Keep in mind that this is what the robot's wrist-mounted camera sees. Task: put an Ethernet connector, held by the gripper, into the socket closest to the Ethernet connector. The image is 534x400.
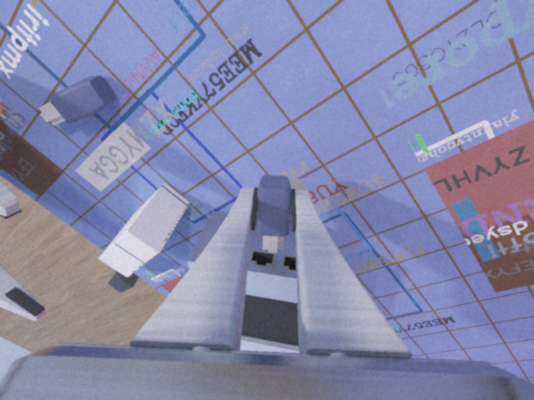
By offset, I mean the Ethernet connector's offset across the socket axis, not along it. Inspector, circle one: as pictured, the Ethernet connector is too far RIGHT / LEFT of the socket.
Right
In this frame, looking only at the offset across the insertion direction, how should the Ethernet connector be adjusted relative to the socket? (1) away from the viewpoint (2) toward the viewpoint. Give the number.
2
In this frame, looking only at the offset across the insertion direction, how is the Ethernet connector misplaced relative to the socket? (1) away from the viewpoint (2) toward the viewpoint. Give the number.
1
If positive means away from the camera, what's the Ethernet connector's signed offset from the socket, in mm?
+1.8 mm
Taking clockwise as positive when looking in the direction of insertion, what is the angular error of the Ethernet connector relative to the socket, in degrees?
-8°
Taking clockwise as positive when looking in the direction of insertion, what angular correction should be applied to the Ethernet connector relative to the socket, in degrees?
8°
